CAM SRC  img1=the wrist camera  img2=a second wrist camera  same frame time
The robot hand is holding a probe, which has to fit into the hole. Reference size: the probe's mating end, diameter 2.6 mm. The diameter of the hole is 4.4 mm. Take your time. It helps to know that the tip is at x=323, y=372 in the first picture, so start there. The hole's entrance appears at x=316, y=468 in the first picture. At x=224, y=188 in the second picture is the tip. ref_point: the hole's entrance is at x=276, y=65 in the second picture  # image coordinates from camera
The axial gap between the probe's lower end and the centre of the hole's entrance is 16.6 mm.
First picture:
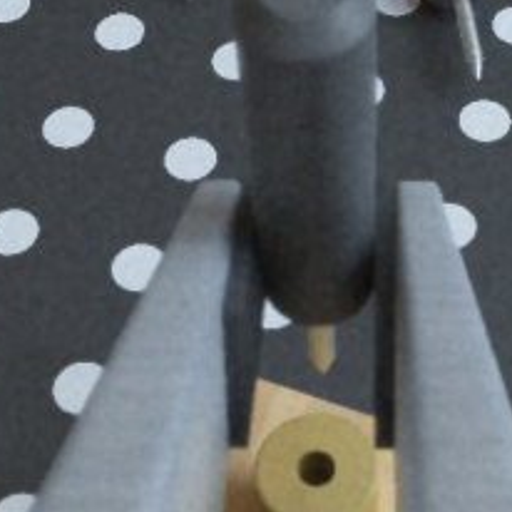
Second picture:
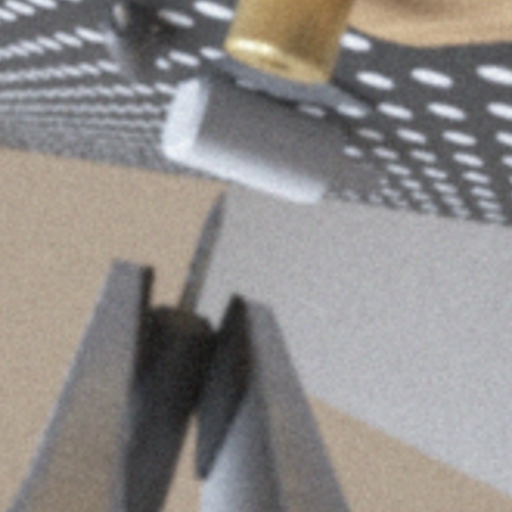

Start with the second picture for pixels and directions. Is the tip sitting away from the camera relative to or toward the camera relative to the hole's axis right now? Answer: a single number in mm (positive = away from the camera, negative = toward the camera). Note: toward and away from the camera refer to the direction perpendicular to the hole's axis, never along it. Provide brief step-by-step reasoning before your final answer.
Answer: The second picture: tip at x=224, y=188, hole at x=276, y=65
The first picture: tip at x=323, y=372, hole at x=316, y=468
Let g be the gap along the axis, d the offset away from the second picture's camera, and s the offset to the right in the second picture
s ≈ -1.5 mm
In the second picture it looks 16.9 mm out along the axis: 0.98 g + 0.19 d = 16.9
In the first picture it looks 9.7 mm out along the axis: 0.41 g + 0.91 d - 0.05 s = 9.7
Solving: g = 16.6 mm, d = 3.1 mm
Answer: 3.1
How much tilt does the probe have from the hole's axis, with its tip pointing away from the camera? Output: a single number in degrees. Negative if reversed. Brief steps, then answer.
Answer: If it were straight, the probe would be seen about 86° from end-on
It's seen about 86° from end-on
Its back end leans 86 - 86 = 0°
Answer: 0
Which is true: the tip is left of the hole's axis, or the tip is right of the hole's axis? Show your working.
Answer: Tip at x=224, y=188, hole at x=276, y=65
Gap along the axis ≈ 16.6 mm
Pushed straight in, it lands at x=263, y=65
Its miss has a component of 12.0 px left
Scale that way ≈ 7.86 px/mm
Offset = 12.0 / 7.86 = 1.5 mm
Answer: Left
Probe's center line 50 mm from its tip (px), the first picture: x=306, y=58
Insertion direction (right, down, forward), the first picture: [0.02, 0.58, 0.81]
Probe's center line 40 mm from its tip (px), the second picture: x=130, y=482
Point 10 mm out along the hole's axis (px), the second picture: x=252, y=140
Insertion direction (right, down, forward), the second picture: [0.30, -0.95, -0.03]
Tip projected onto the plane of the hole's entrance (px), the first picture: x=326, y=442
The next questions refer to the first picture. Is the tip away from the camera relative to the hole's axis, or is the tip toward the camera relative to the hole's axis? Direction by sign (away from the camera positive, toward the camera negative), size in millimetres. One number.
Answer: 3.1
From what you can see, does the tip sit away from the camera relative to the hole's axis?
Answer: Yes
